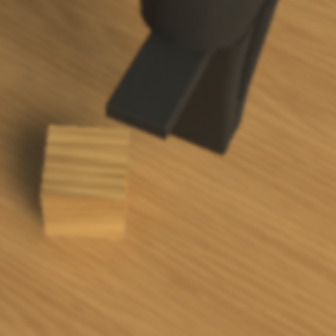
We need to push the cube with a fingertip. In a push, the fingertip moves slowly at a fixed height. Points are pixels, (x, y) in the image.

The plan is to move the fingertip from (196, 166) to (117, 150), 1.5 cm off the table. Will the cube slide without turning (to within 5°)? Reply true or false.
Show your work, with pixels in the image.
In the image, it goes mostly left.
The center of mass is at (87, 182).
The push's line passes above the center of mass.
Pushing left, above the center of mass, turns it counterclockwise.
Answer: false
